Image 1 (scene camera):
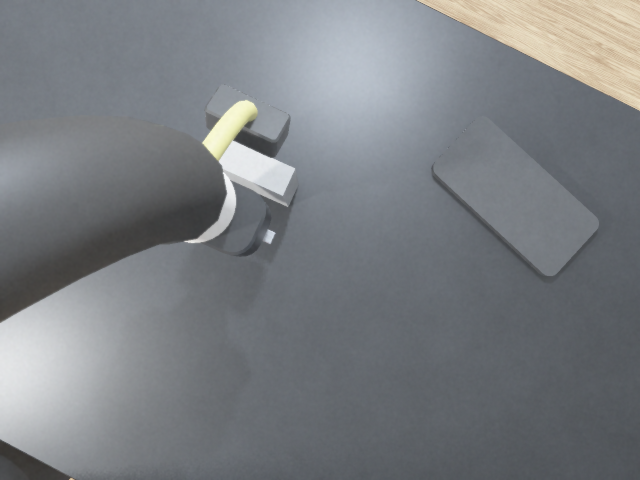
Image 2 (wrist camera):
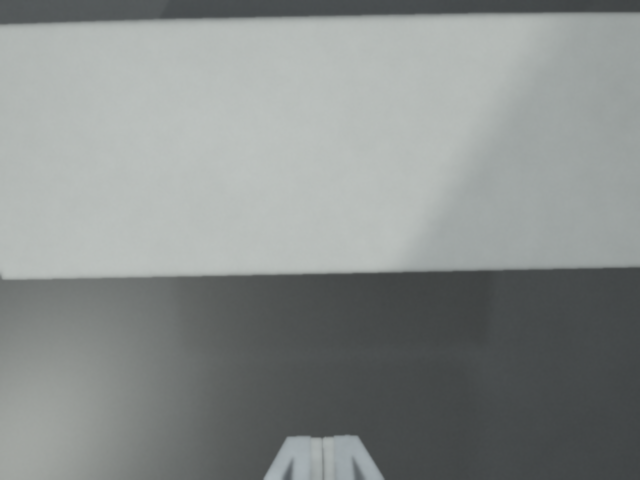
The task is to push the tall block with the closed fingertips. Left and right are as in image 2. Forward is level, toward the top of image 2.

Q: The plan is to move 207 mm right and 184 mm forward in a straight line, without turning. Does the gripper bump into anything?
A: Yes
